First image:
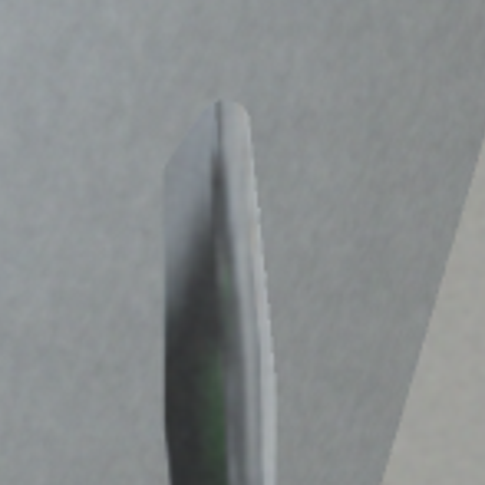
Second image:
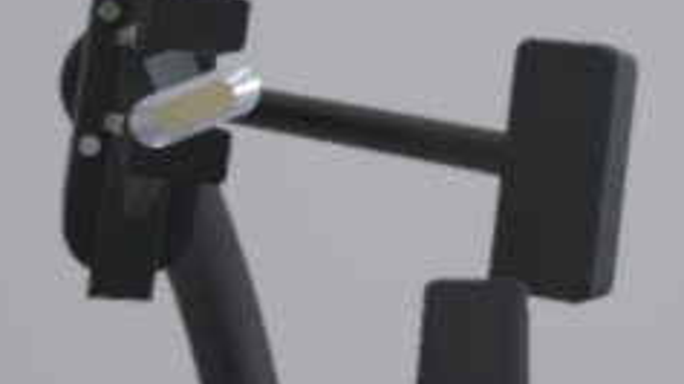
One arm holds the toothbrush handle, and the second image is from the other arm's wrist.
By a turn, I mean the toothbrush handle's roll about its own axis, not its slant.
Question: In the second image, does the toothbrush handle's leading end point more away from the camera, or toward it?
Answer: Toward
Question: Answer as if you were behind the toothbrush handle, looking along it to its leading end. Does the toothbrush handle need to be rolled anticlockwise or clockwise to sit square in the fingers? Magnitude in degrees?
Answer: 30 degrees anticlockwise
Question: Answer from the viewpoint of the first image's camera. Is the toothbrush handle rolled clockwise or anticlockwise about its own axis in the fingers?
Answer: Clockwise
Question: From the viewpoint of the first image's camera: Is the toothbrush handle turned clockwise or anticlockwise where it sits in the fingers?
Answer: Clockwise
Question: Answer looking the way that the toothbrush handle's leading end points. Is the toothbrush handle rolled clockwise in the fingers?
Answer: Yes
